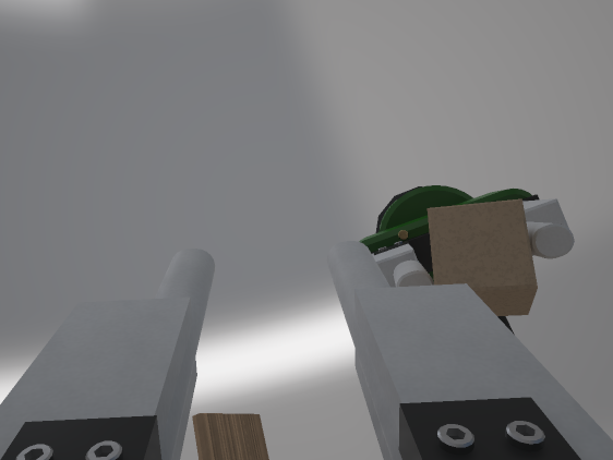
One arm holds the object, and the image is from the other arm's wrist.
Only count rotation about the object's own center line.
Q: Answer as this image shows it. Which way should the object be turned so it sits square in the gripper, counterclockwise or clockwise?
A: counterclockwise
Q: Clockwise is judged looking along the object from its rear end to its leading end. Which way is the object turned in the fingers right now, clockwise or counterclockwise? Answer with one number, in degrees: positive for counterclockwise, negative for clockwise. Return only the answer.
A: 16.0
